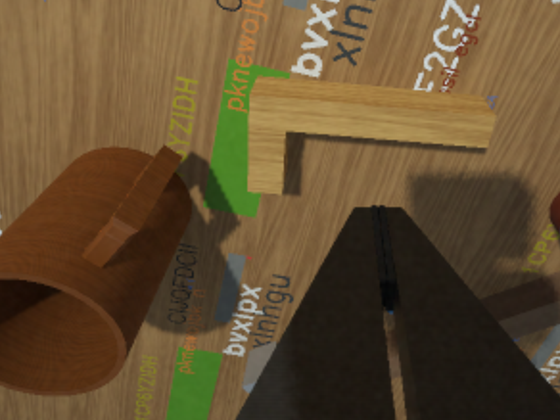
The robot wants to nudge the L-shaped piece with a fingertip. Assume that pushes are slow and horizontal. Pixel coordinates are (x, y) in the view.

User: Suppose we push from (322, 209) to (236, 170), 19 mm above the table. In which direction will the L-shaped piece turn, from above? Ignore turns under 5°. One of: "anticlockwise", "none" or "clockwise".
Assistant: clockwise
